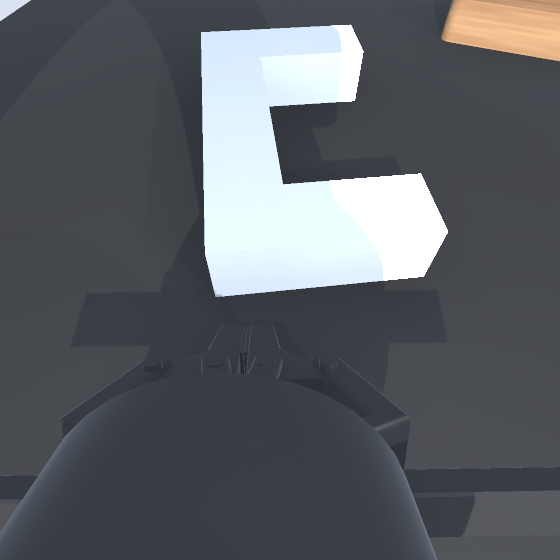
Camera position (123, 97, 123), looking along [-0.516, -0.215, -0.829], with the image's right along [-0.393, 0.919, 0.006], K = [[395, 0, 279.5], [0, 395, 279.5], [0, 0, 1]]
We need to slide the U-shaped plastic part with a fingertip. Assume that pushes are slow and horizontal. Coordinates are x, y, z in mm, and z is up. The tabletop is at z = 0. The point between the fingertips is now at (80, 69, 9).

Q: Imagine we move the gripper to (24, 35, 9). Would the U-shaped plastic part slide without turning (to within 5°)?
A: No
